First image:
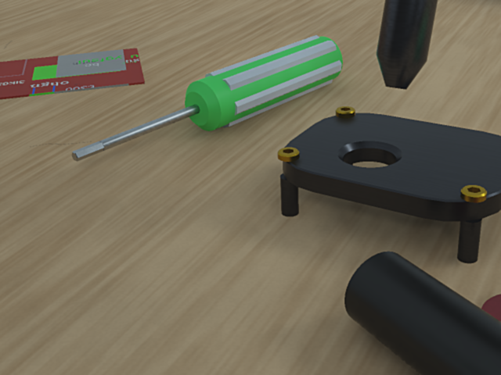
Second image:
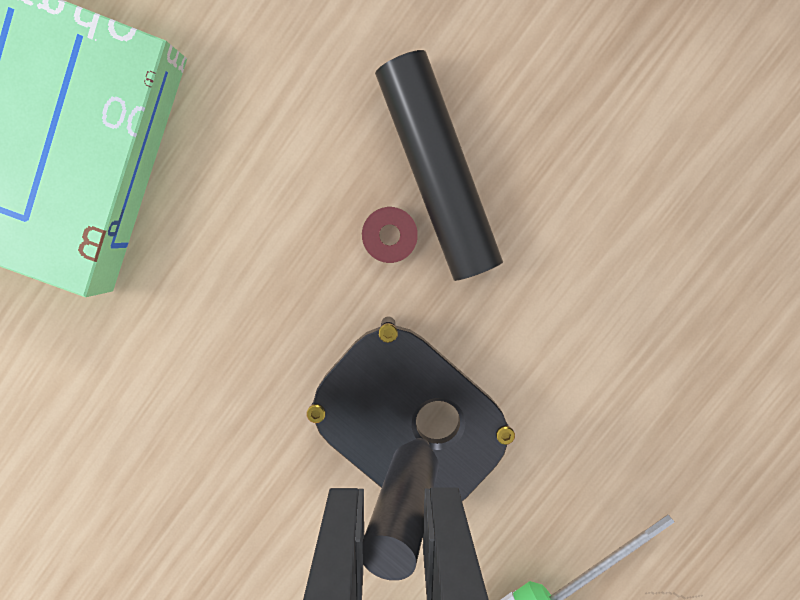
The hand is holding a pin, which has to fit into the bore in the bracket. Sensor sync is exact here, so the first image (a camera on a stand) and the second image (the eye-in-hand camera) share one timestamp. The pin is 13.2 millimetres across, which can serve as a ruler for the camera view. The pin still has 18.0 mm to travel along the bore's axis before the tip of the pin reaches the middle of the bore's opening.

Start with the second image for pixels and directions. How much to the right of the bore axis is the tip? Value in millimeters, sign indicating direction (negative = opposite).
-7
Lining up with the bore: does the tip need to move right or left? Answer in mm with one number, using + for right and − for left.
7
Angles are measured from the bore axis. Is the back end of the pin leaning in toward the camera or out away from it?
away
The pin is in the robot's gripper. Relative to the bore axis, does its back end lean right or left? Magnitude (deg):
Left, 16°
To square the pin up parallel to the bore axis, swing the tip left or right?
Left
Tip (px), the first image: [396, 88]
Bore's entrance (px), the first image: [369, 153]
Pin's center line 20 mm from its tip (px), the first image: [409, 10]
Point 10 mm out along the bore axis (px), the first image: [370, 119]
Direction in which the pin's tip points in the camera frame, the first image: [-0.14, 0.98, 0.17]
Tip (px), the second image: [420, 445]
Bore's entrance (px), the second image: [438, 424]
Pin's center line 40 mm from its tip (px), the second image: [388, 553]
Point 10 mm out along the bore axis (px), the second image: [441, 435]
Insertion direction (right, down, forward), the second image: [-0.02, -0.12, 0.99]
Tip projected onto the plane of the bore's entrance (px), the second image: [417, 424]
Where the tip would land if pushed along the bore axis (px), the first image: [393, 150]
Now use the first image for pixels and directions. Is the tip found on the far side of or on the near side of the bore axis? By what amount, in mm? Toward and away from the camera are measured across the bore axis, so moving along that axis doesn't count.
Far side, 2 mm
